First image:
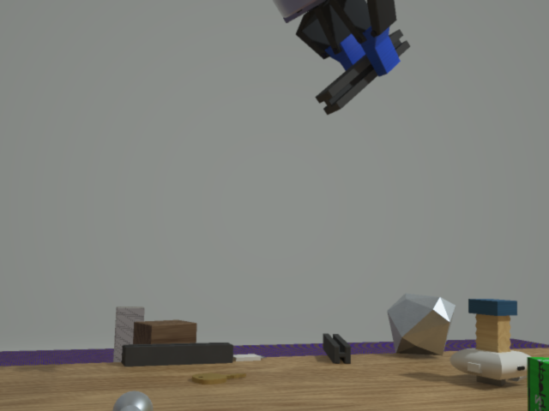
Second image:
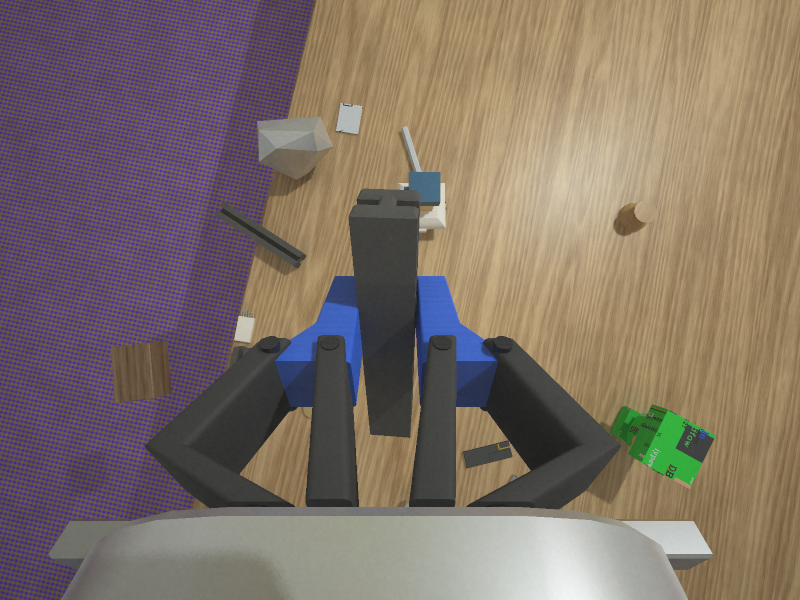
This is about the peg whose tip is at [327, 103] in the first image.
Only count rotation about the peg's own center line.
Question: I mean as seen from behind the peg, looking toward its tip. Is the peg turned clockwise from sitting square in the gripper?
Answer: yes
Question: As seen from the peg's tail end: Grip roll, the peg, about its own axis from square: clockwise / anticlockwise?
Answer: clockwise
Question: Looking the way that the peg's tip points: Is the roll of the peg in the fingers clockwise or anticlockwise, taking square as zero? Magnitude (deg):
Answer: clockwise, 5.0 deg
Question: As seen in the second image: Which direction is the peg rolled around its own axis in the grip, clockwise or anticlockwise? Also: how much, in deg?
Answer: clockwise, 5.0 deg
